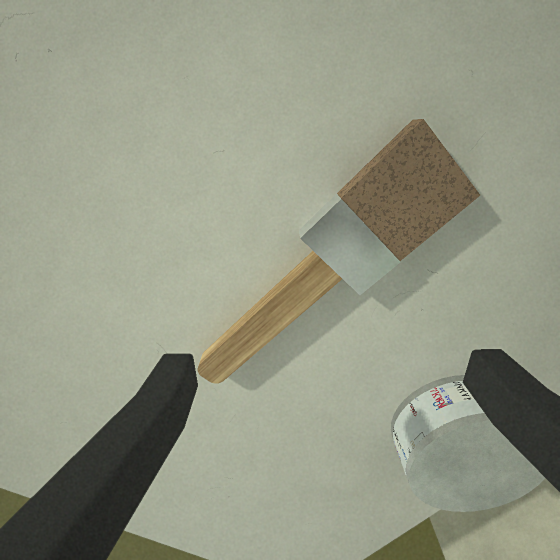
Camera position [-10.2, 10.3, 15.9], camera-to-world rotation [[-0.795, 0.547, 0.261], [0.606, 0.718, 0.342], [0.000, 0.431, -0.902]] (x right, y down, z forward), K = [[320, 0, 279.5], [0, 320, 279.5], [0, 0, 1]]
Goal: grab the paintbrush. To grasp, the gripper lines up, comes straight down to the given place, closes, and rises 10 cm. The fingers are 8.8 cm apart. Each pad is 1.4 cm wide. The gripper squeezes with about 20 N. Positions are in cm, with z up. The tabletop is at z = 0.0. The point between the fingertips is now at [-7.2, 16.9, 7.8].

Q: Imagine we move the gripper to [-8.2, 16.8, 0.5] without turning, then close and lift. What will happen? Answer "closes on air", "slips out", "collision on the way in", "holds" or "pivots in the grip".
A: holds

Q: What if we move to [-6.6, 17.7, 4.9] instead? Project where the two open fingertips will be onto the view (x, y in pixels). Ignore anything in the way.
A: [214, 341] and [424, 338]

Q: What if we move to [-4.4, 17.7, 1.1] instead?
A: [197, 319] and [359, 316]

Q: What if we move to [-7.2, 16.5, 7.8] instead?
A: [187, 363] and [461, 359]

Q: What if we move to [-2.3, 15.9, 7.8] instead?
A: [75, 418] and [324, 415]

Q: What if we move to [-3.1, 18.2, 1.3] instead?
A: [186, 339] and [345, 337]

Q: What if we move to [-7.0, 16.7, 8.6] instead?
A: [179, 388] and [472, 384]

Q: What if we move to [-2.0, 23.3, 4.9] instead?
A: [221, 456] and [391, 454]

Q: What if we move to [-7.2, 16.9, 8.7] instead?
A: [188, 392] and [483, 388]
